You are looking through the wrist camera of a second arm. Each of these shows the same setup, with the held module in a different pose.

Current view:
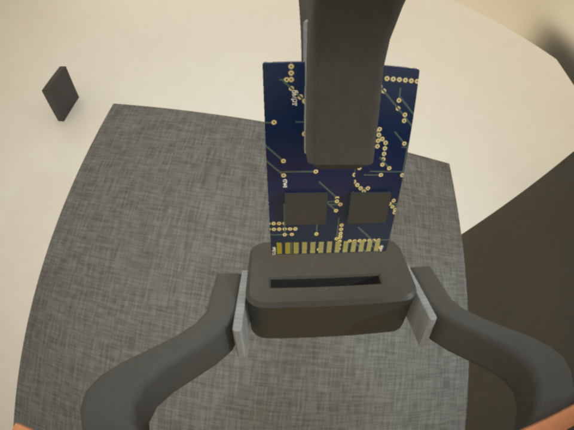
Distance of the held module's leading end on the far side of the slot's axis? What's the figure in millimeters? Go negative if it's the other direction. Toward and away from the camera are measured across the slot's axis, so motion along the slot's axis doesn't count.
0.0
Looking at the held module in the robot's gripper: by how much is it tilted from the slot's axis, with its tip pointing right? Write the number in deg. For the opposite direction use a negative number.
0
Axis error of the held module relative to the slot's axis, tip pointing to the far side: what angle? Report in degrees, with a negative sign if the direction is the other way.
0
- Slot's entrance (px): (326, 281)
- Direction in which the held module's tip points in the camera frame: [0.01, 0.81, 0.58]
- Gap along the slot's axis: 10.8 mm

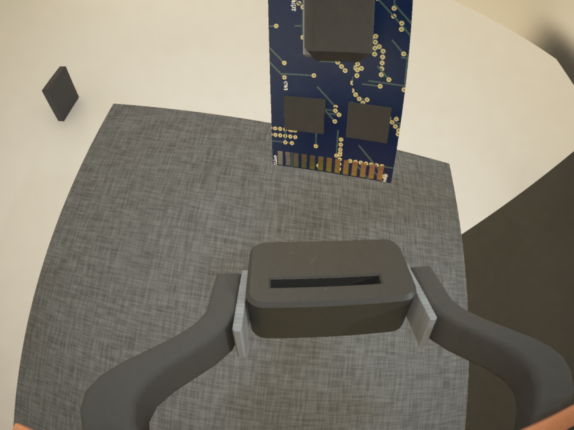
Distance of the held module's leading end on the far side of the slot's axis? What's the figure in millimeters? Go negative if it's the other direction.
8.4
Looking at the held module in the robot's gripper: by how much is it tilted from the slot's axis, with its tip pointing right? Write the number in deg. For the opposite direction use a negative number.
0
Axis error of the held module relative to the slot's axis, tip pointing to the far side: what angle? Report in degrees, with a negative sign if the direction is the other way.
0
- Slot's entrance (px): (326, 281)
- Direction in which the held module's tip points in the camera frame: [0.01, 0.81, 0.58]
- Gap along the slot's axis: 28.4 mm

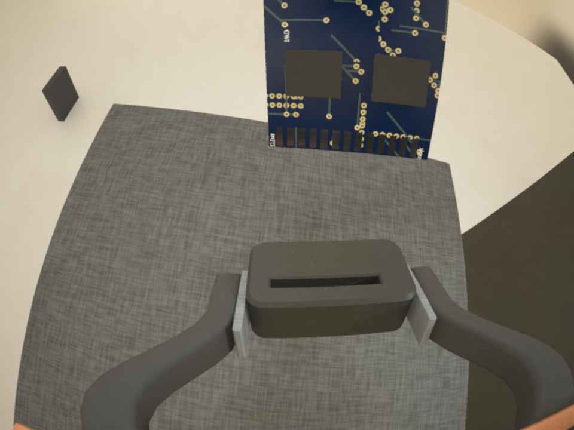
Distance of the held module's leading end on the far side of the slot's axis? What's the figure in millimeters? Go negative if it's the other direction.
-5.6
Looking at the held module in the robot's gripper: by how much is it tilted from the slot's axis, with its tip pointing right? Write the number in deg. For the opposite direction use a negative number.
0
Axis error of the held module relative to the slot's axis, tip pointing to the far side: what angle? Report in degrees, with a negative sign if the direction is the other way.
0
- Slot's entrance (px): (326, 281)
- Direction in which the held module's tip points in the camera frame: [0.02, 0.81, 0.59]
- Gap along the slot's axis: 40.4 mm

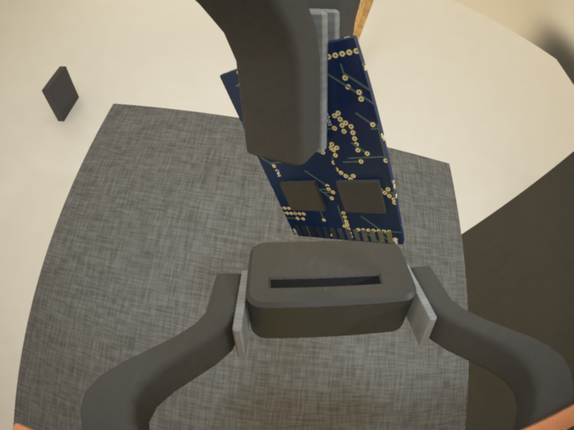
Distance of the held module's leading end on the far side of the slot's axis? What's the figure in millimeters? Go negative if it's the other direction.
1.1
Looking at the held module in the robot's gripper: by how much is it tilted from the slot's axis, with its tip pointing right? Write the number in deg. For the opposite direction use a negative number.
19
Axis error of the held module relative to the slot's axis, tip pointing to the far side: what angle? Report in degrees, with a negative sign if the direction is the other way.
5
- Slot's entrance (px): (326, 281)
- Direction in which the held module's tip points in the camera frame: [0.35, 0.75, 0.55]
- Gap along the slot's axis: 14.7 mm

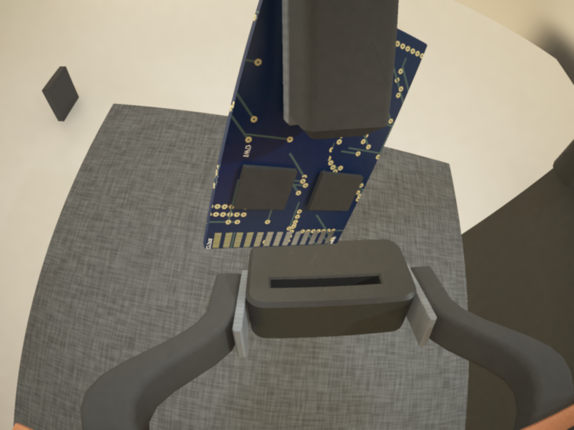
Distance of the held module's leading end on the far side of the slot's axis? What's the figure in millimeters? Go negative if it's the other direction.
-11.0
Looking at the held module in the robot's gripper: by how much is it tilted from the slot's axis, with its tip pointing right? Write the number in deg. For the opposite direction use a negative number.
-17
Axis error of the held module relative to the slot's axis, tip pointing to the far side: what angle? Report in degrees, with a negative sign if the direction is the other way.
-2
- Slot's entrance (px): (326, 281)
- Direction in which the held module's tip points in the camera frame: [-0.29, 0.79, 0.55]
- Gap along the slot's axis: 22.2 mm

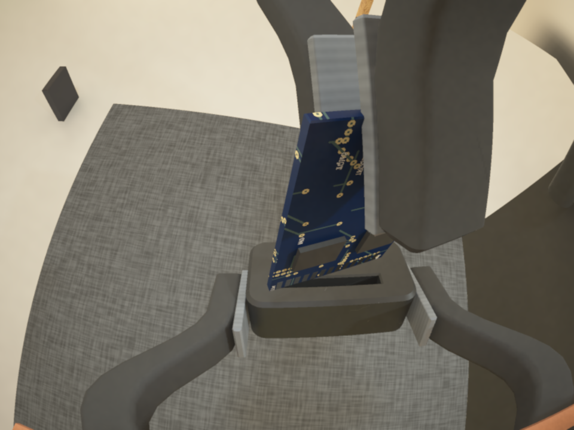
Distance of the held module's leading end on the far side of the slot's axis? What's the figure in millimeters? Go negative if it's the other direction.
-7.4
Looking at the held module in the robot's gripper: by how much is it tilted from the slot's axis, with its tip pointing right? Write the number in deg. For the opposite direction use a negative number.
-12
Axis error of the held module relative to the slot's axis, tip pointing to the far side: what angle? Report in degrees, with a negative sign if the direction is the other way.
17
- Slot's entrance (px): (326, 281)
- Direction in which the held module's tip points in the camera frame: [-0.14, 0.57, 0.81]
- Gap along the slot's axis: 11.5 mm

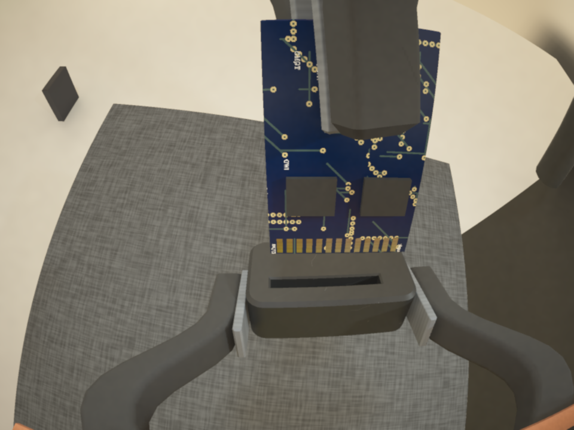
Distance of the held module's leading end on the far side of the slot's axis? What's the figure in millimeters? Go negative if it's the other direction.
-8.3
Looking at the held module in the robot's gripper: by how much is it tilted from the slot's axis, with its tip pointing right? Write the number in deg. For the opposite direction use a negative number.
1
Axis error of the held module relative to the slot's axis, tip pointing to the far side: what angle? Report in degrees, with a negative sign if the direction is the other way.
-3
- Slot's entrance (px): (326, 281)
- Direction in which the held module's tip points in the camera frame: [0.01, 0.84, 0.54]
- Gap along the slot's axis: 18.6 mm
